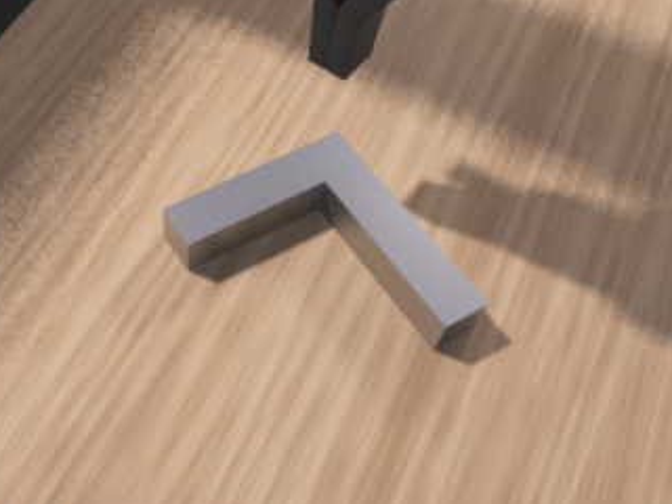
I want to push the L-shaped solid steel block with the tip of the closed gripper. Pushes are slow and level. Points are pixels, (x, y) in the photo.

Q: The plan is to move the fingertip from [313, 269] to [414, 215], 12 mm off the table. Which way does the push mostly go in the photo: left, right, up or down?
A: right

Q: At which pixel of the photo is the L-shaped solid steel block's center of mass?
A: [327, 225]

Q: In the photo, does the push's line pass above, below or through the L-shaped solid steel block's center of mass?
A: Below it

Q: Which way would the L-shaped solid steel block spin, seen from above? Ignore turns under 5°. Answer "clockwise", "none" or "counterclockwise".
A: counterclockwise
